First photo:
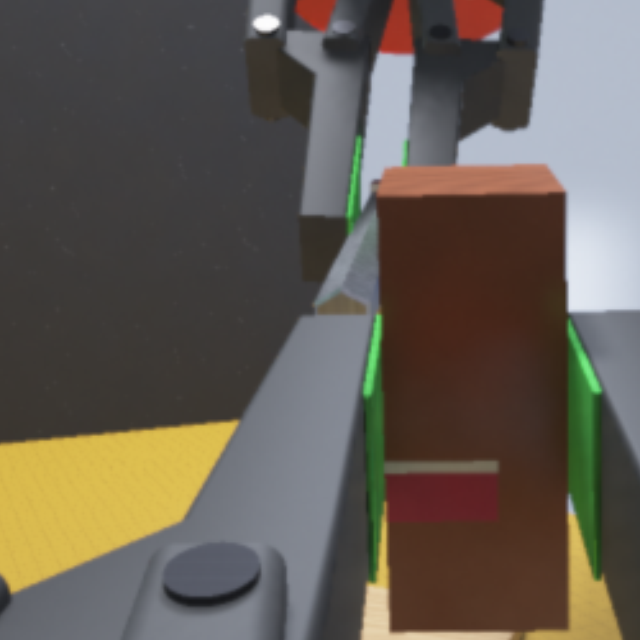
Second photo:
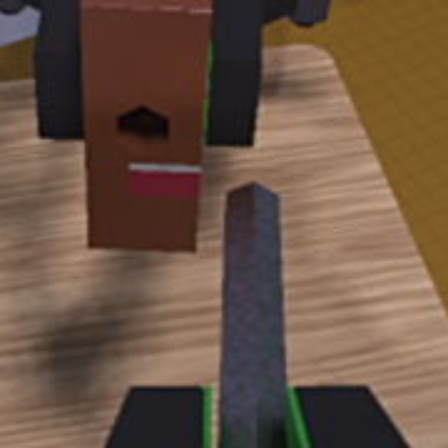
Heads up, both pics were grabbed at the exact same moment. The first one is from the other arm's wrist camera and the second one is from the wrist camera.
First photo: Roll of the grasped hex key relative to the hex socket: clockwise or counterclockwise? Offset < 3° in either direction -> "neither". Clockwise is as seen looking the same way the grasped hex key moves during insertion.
neither

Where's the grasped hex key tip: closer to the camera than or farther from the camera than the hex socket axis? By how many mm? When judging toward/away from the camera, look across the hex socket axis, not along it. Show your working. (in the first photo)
The first photo: tip at (342, 319), hex socket at (470, 341)
The second photo: tip at (251, 202), hex socket at (142, 130)
Let g be the gap along the axis, d the offset away from the first photo's camera, and s the offset to the right in the first photo
s ≈ -14.7 mm
In the first photo it looks 4.2 mm out along the axis: 0.33 g - 0.92 d - 0.19 s = 4.2
In the second photo it looks 8.1 mm out along the axis: 0.57 g + 0.81 d + 0.14 s = 8.1
Solving: g = 13.2 mm, d = 3.2 mm
Answer: 3.2 mm farther
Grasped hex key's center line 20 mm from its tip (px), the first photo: (360, 274)
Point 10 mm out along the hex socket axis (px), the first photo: (466, 312)
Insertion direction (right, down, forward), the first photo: [-0.02, 0.12, -0.99]
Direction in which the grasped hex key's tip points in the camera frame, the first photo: [-0.06, 0.12, -0.99]
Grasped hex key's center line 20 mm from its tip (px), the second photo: (251, 311)
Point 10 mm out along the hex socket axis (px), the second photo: (138, 173)
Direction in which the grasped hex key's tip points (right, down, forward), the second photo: [0.06, -0.62, 0.78]
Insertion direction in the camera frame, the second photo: [0.02, -0.62, 0.78]
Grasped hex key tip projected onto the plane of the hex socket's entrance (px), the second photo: (247, 145)
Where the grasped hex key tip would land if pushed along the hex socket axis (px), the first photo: (331, 358)
